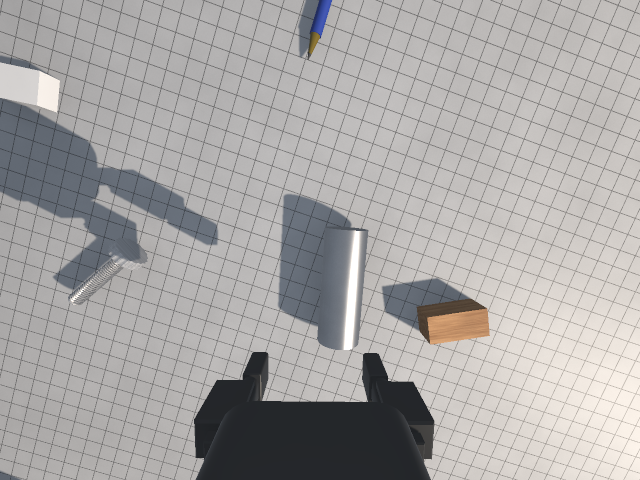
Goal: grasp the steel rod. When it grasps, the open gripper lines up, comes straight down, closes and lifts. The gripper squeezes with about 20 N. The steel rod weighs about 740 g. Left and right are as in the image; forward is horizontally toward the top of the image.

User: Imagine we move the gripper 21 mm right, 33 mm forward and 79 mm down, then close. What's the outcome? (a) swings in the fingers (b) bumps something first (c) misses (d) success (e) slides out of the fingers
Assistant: d
